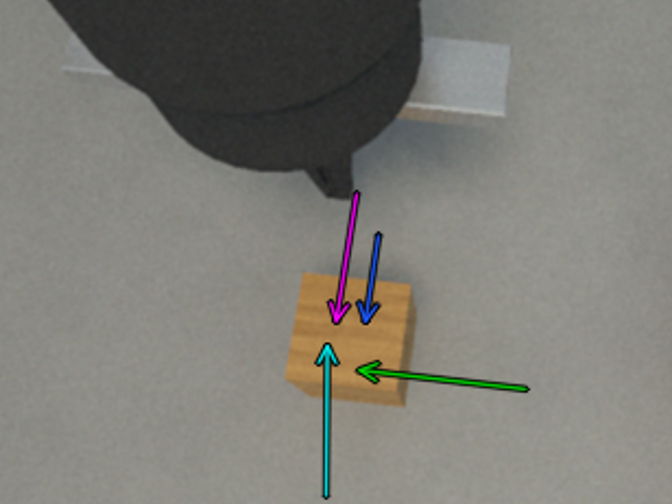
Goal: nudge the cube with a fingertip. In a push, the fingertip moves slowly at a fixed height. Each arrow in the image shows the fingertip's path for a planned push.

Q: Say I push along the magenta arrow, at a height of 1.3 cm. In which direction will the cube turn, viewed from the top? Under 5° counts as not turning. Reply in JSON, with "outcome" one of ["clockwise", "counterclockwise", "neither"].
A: {"outcome": "counterclockwise"}
